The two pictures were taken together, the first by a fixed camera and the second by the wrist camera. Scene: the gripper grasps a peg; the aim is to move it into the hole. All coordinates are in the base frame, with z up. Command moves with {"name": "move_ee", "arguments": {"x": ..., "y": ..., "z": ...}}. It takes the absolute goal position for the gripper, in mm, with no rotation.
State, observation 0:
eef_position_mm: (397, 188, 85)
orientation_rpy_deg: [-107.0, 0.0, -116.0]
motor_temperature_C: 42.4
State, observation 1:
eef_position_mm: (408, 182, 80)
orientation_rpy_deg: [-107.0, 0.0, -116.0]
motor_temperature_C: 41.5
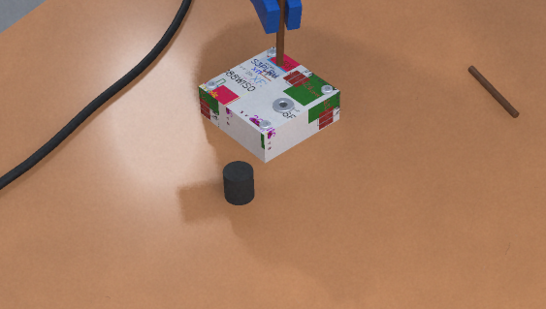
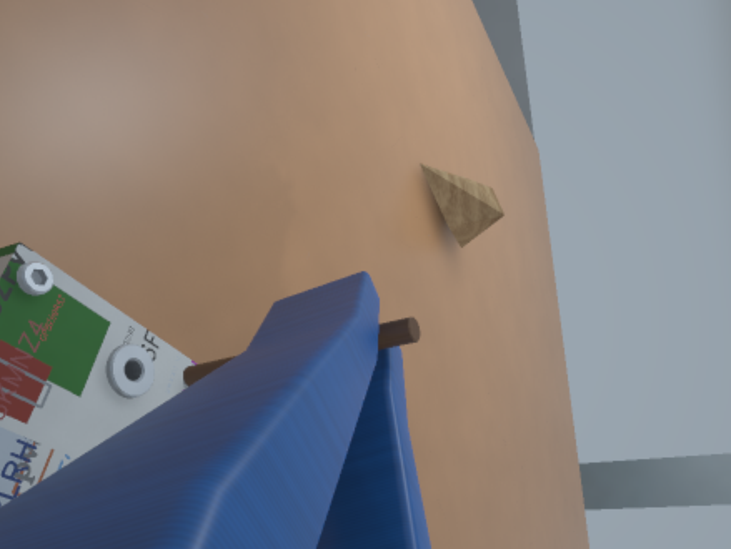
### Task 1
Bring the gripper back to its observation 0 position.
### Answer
{"name": "move_ee", "arguments": {"x": 397, "y": 188, "z": 85}}
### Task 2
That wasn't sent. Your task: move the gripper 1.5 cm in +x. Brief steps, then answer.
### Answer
Now at (408, 182, 80)
Move by (15, 0, 0)
x: 408 + 15 = 423
y: 182 + 0 = 182
z: 80 + 0 = 80
=> {"name": "move_ee", "arguments": {"x": 423, "y": 182, "z": 80}}
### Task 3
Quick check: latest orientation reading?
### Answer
[-107.0, 0.0, -116.0]
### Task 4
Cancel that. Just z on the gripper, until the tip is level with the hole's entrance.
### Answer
{"name": "move_ee", "arguments": {"x": 408, "y": 182, "z": 57}}
